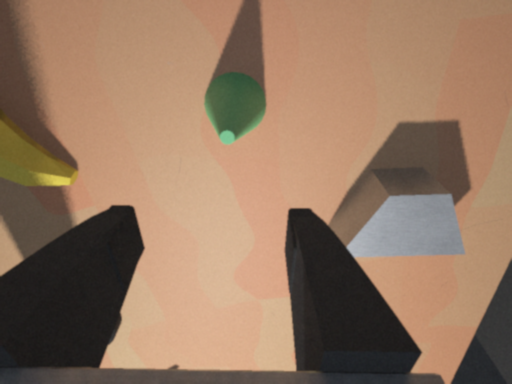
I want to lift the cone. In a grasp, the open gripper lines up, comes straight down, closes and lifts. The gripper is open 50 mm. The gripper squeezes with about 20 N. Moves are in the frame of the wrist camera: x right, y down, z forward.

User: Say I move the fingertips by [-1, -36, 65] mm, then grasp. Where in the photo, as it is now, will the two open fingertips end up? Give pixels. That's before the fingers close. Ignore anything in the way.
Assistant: [185, 150] and [273, 152]

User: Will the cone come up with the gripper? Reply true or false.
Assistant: false
